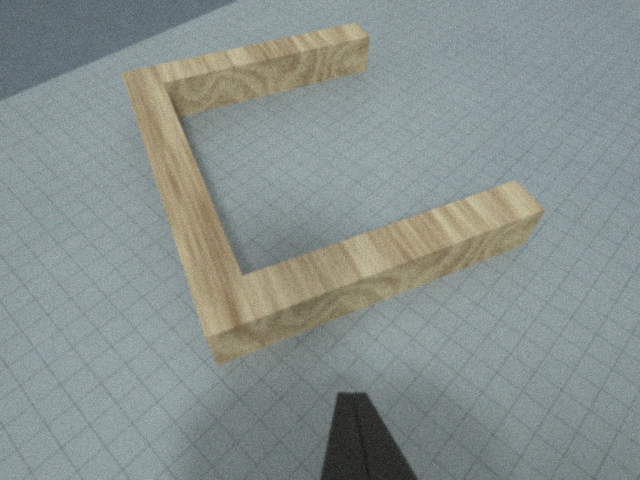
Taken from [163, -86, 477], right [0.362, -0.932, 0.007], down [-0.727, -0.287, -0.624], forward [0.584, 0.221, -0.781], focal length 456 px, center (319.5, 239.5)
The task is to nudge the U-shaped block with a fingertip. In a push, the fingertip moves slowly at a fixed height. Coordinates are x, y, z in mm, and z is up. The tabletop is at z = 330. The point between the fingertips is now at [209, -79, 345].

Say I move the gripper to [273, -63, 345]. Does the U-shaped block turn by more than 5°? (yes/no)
yes

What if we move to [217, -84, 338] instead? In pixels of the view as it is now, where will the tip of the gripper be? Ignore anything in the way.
[371, 394]
